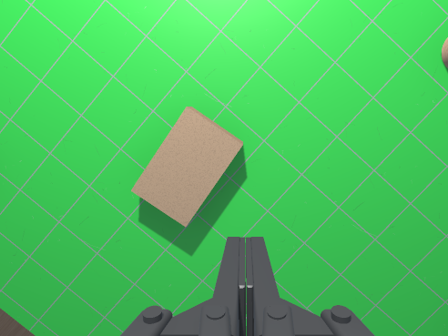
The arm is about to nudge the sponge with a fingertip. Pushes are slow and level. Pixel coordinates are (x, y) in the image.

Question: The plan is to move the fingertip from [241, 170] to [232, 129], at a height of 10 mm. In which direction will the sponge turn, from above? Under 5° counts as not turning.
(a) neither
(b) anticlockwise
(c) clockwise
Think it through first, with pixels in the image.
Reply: In the image, it goes mostly up.
The center of mass is at [188, 165].
The push's line passes right of the center of mass.
Pushing up, right of the center of mass, turns it counterclockwise.
Answer: b
